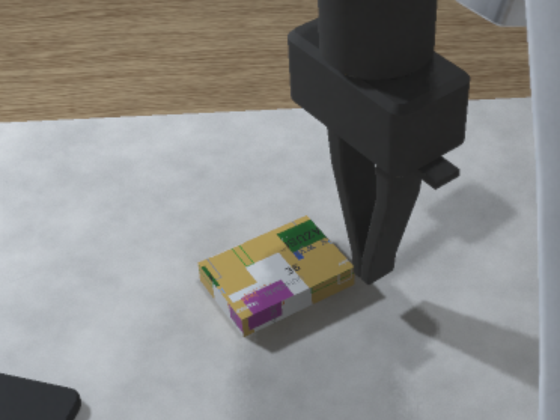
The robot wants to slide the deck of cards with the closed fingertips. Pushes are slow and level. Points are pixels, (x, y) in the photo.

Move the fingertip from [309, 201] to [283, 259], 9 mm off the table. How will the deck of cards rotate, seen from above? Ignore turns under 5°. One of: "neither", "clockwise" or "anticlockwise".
clockwise
